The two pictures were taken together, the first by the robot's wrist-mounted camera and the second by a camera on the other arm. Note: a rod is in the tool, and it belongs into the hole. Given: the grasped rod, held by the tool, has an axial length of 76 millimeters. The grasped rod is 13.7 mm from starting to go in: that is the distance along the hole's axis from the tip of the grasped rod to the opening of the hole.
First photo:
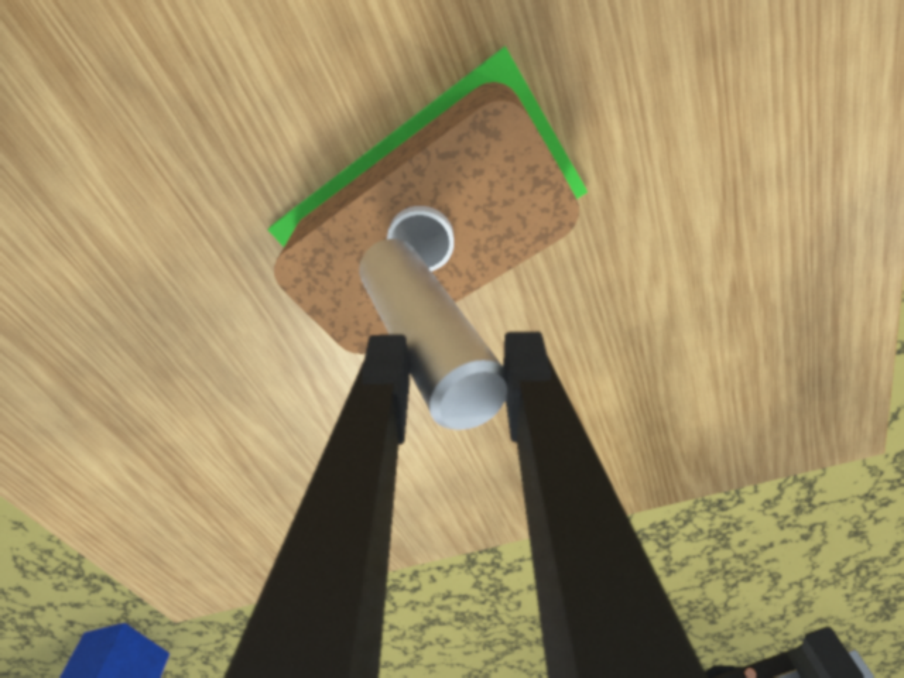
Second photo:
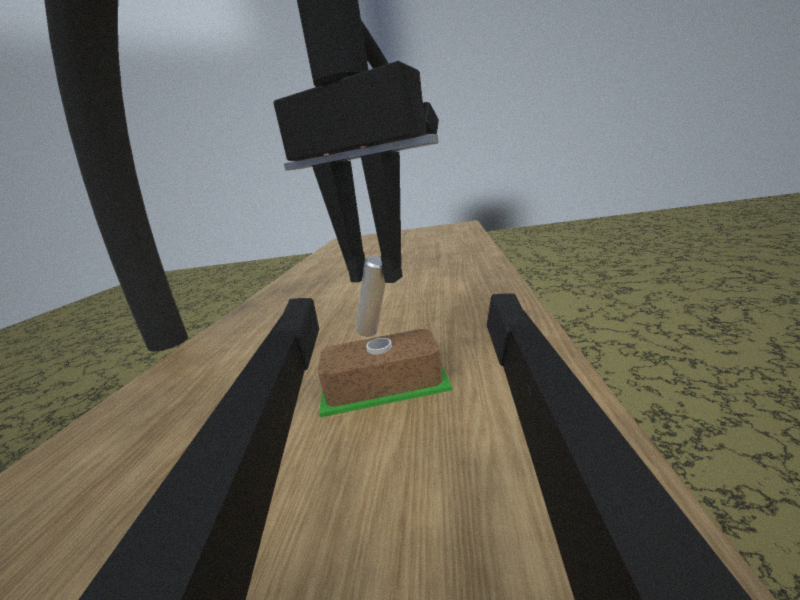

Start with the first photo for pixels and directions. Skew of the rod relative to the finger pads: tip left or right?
Left
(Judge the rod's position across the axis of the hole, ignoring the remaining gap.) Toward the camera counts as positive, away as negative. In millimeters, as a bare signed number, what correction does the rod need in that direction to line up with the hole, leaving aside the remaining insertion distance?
4.1
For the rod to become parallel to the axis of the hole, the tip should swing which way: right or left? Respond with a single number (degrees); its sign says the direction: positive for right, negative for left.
21
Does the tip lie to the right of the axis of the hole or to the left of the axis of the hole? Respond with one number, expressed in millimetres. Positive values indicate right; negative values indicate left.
-10.2
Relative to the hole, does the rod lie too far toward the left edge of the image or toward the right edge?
It lies too far toward the left edge.
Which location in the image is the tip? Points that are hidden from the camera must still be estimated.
(388, 265)
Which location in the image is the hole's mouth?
(420, 242)
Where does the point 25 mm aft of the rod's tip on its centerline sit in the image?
(410, 299)
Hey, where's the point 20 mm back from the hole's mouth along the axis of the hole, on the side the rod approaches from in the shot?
(418, 267)
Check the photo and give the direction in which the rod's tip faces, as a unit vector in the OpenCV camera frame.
[-0.37, -0.54, 0.76]
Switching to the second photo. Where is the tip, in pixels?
(365, 331)
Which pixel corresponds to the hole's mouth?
(378, 343)
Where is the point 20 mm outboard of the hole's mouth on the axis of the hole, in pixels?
(375, 325)
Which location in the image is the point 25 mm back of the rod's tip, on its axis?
(369, 309)
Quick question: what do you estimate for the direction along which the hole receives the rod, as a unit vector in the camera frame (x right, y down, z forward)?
[0.14, 0.93, 0.34]
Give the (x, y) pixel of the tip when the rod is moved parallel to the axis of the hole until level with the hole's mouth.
(368, 343)
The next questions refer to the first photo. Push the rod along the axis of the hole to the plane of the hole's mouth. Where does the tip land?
(391, 248)
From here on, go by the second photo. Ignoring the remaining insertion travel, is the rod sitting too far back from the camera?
Yes.
